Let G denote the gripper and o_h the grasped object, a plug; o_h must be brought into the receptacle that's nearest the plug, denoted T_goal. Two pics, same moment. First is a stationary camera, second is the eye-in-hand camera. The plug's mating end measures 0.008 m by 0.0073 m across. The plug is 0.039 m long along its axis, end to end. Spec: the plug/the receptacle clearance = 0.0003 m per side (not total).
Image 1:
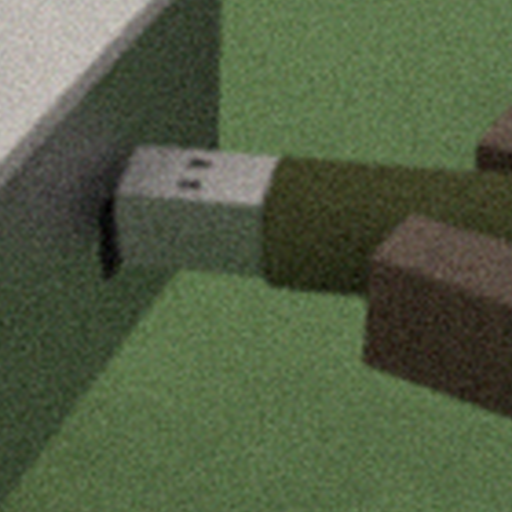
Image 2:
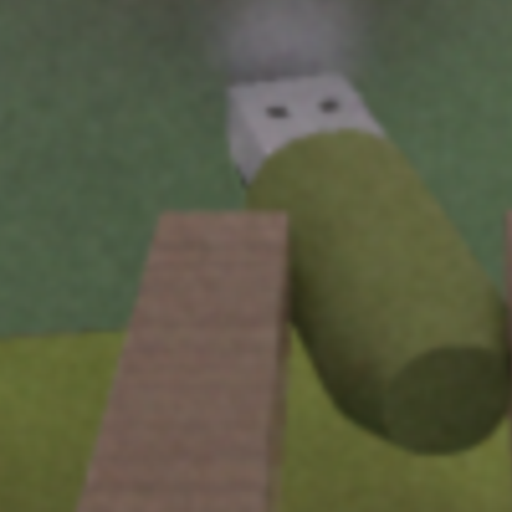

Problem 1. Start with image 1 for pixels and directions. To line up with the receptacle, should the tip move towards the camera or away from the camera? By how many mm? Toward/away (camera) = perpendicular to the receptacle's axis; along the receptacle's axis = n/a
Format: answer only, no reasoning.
away, 2.0 mm
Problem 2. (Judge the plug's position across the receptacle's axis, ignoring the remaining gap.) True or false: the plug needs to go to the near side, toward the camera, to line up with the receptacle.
False
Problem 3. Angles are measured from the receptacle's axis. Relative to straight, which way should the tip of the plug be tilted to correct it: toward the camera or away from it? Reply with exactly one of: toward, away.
away
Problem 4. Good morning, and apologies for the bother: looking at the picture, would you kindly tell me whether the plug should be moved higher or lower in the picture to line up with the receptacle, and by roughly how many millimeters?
Lower, by 1.6 mm
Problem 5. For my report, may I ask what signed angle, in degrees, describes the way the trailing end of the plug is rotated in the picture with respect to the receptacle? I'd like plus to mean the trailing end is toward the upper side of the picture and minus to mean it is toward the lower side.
+6.6°
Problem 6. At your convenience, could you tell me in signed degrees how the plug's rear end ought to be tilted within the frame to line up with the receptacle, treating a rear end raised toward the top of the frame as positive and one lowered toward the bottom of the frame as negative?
-6.6°
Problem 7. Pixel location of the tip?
(126, 207)
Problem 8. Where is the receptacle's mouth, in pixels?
(119, 225)
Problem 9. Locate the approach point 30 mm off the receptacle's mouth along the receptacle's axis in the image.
(479, 302)
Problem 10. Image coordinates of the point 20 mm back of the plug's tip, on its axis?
(373, 230)
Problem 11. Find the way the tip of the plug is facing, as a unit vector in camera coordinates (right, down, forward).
[-0.95, -0.07, 0.32]
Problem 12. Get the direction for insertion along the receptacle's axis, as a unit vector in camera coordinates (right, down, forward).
[-0.89, -0.17, 0.42]
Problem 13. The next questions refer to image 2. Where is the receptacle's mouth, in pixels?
(296, 153)
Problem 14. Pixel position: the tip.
(285, 128)
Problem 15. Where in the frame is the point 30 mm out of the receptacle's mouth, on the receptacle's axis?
(338, 381)
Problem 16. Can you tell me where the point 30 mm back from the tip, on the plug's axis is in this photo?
(403, 326)
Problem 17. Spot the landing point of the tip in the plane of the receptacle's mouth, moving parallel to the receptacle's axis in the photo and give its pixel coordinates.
(283, 122)
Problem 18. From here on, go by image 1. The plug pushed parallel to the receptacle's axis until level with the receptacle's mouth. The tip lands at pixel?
(114, 205)
